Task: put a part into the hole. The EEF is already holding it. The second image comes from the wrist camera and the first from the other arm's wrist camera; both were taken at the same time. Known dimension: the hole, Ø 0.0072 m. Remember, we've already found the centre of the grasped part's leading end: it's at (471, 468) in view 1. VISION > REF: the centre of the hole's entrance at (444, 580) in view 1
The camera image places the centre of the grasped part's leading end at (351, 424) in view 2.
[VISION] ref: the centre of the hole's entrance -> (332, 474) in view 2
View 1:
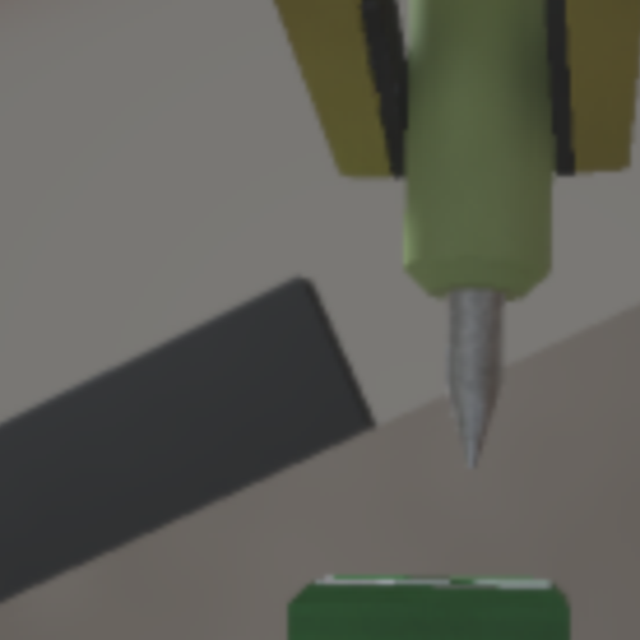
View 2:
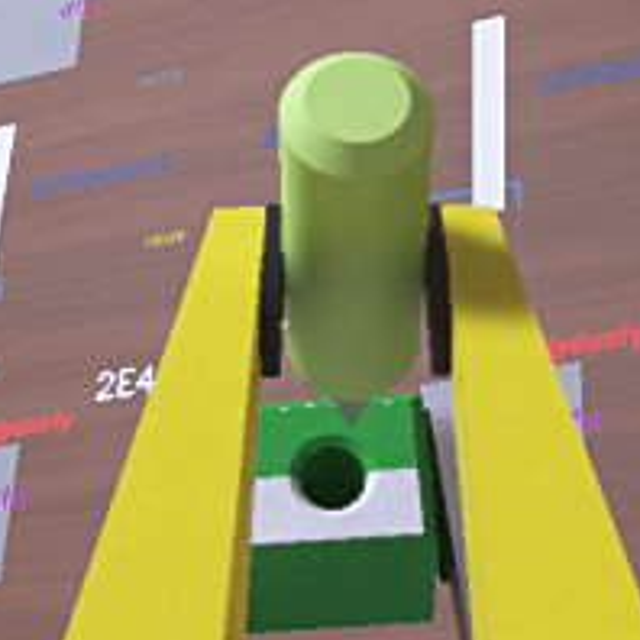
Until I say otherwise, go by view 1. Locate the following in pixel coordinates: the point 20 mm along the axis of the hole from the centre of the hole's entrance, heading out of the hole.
(447, 339)
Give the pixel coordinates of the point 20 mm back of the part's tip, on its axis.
(477, 231)
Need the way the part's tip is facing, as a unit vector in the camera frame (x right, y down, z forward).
[-0.03, 1.00, -0.05]
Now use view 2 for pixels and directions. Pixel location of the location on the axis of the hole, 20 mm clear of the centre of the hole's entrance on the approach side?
(330, 383)
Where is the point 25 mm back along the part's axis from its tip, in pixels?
(353, 293)
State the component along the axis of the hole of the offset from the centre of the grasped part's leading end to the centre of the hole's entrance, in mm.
9 mm
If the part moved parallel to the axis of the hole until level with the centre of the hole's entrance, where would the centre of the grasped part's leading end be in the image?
(351, 465)
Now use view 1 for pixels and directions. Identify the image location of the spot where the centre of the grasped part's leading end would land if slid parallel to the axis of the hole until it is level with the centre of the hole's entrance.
(469, 580)
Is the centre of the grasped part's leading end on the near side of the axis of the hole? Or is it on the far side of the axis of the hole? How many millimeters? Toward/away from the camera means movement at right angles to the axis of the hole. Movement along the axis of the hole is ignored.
Far side, 1 mm
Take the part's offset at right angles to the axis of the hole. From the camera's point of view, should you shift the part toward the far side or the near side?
The near side
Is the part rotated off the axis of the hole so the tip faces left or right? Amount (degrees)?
Left, 1°
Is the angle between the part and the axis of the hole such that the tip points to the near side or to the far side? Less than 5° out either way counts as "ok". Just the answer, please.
ok
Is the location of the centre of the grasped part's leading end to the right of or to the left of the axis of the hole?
Right
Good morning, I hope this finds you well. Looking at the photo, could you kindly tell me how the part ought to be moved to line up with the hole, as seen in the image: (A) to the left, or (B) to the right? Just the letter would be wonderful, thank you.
A
